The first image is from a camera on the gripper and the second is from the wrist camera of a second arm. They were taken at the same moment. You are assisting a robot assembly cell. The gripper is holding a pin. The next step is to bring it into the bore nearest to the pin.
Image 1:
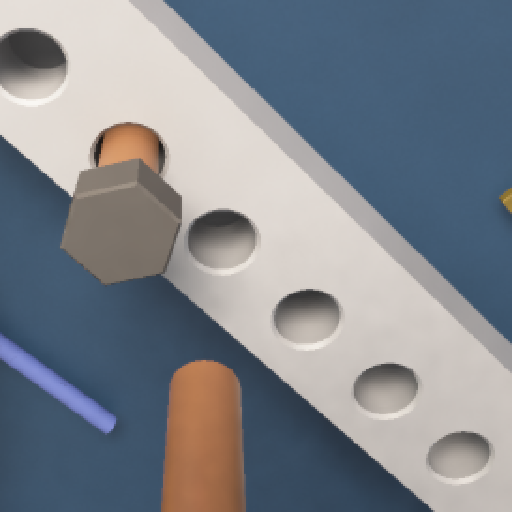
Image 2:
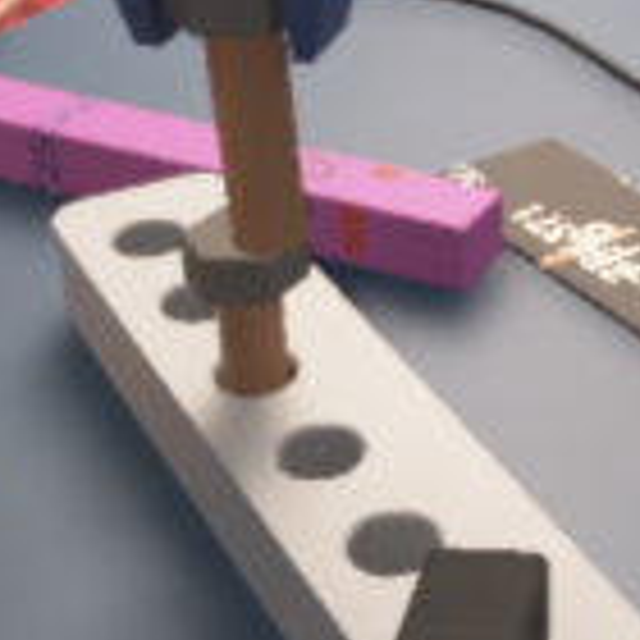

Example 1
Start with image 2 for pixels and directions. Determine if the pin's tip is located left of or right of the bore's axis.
left
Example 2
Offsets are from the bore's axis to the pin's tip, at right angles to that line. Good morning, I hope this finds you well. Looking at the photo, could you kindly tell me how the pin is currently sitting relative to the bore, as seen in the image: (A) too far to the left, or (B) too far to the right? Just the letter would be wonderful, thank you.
A
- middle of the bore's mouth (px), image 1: x=222, y=242
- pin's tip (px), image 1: x=205, y=389
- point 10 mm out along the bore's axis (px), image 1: x=225, y=275
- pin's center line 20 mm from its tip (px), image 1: x=203, y=508
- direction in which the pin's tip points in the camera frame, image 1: [0.04, -0.36, 0.93]
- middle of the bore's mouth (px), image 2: x=320, y=450
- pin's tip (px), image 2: x=270, y=236
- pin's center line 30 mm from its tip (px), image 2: x=243, y=28
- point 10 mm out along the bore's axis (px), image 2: x=315, y=393
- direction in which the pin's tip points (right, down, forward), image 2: [0.00, 0.87, 0.49]
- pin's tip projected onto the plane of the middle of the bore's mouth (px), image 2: x=289, y=452
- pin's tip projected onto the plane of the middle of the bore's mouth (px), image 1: x=199, y=248
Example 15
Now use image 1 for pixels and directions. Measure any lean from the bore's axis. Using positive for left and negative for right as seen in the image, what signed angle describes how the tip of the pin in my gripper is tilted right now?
-2.2°
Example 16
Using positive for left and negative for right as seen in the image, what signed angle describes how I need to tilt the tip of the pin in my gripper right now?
2.2°
